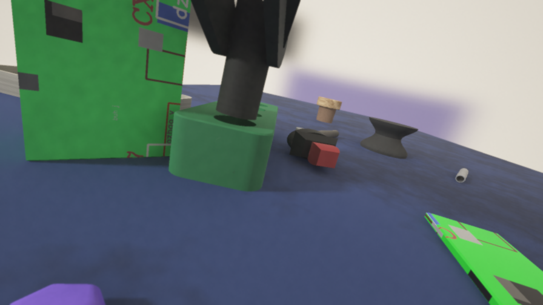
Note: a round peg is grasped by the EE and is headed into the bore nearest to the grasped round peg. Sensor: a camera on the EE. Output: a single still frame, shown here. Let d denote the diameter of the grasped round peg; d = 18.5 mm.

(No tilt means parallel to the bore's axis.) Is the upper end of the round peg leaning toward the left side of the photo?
No
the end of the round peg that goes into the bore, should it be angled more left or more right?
right
